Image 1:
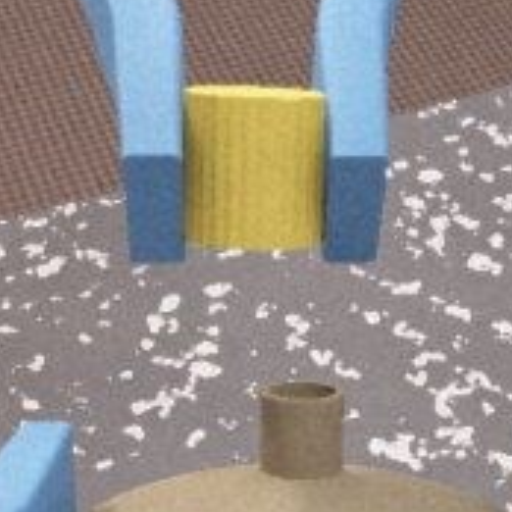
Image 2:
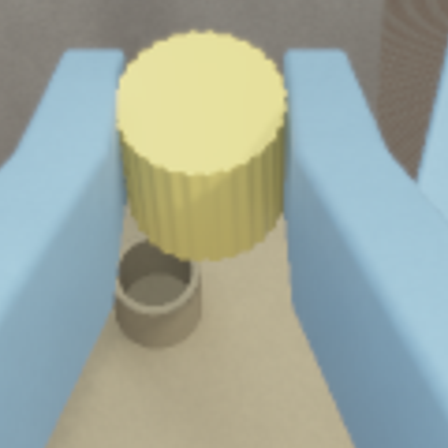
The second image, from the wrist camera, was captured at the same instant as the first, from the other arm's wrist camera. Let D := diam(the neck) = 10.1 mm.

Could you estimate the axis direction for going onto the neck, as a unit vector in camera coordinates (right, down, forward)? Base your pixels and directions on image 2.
[0.01, 0.55, 0.84]
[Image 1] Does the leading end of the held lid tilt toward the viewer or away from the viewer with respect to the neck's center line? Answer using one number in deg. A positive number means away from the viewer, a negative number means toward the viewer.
2
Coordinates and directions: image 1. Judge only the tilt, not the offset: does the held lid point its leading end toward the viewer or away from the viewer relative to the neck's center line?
Away
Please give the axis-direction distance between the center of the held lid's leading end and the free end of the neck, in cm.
1.8
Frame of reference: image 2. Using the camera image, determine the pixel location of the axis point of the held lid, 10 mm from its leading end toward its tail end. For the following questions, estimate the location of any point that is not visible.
[203, 139]
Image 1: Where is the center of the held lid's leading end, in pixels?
[251, 238]
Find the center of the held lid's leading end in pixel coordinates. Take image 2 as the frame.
[207, 192]
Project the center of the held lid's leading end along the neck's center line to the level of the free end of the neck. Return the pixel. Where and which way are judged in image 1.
[251, 390]
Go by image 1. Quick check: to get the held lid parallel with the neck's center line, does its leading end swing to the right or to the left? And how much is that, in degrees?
1° right
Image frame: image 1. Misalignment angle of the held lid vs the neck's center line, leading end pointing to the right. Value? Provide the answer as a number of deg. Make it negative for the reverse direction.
-1
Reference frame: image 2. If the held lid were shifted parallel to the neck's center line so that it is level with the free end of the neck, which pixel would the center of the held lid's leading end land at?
[209, 270]
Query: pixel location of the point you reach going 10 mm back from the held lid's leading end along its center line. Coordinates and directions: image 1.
[254, 151]
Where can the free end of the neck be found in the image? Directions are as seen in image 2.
[155, 271]
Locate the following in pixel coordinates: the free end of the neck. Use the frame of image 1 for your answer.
[302, 390]
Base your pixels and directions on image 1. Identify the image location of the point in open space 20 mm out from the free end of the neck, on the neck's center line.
[304, 224]
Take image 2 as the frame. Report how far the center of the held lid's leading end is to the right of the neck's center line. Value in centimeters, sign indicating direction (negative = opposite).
0.6
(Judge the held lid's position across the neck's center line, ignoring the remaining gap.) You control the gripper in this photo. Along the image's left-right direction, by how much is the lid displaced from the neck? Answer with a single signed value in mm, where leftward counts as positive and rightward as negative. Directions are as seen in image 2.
-6 mm
